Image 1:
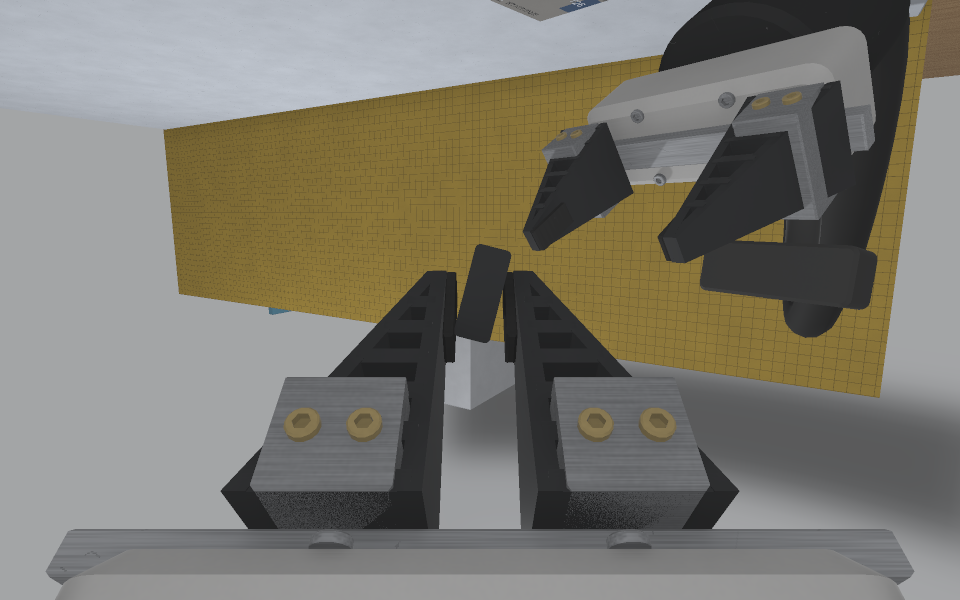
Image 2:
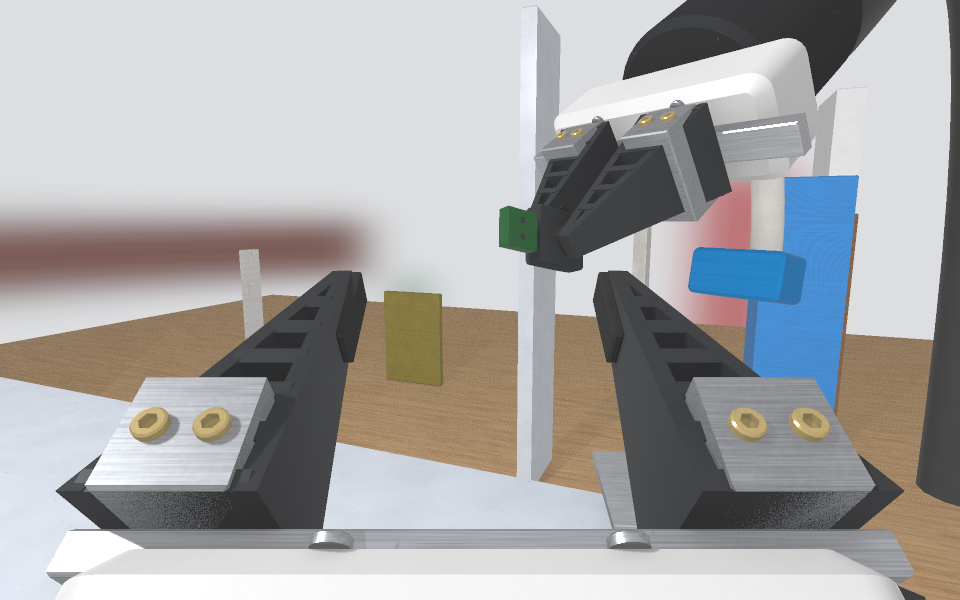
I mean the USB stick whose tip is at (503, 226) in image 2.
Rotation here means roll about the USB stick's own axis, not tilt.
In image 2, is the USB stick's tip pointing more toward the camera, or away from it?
toward
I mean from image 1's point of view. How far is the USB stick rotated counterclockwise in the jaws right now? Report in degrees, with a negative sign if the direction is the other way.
-14
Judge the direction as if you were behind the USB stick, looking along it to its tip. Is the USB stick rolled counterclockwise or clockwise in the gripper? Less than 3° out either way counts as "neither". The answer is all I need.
clockwise
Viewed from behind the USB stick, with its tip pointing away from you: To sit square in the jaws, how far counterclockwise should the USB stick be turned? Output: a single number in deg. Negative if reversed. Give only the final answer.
14
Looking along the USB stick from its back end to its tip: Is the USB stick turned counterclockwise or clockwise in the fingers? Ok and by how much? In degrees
clockwise, 14°
